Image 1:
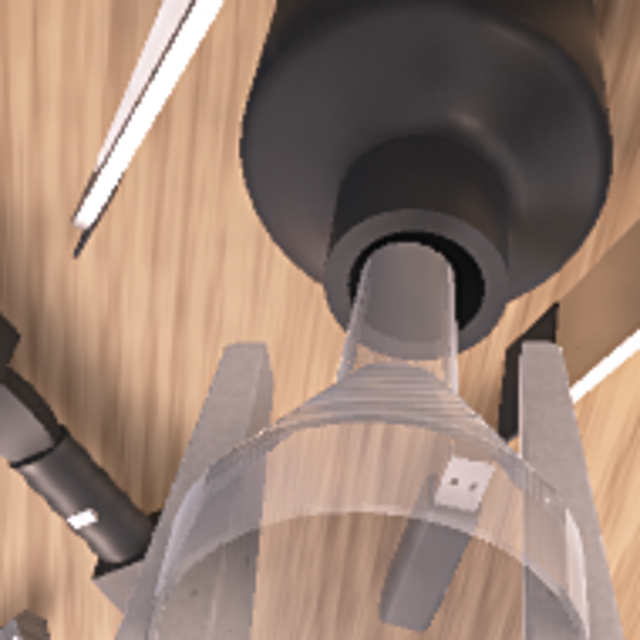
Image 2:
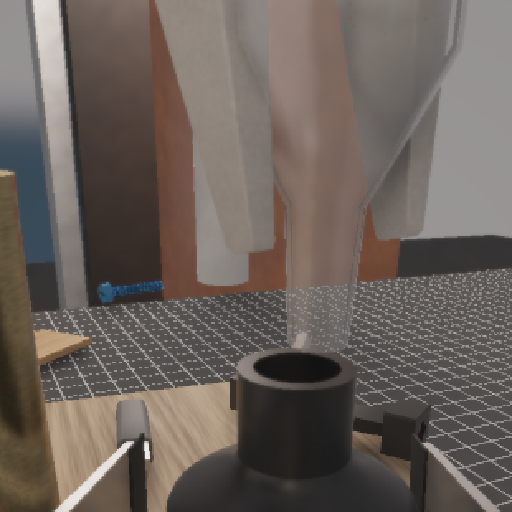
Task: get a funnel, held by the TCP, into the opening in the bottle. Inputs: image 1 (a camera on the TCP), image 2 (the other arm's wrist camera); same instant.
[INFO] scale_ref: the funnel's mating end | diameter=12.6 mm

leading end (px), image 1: (407, 280)
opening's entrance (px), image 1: (416, 288)
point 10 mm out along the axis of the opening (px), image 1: (411, 341)
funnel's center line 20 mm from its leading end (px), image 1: (396, 397)
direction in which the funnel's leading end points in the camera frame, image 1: [0.01, -0.61, 0.80]
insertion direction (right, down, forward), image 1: [0.00, -0.61, 0.79]
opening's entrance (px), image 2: (297, 367)
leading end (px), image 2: (317, 343)
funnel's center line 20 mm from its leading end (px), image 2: (324, 221)
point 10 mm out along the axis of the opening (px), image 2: (299, 312)
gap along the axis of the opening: 6 mm
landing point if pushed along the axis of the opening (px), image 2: (316, 375)
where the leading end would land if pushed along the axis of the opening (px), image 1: (410, 251)
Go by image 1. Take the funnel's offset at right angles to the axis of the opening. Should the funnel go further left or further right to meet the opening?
right
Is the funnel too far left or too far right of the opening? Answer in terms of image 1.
left
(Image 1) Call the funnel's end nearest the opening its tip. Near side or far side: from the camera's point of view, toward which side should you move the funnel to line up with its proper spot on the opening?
Far side
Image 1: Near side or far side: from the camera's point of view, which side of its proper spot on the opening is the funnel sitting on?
Near side
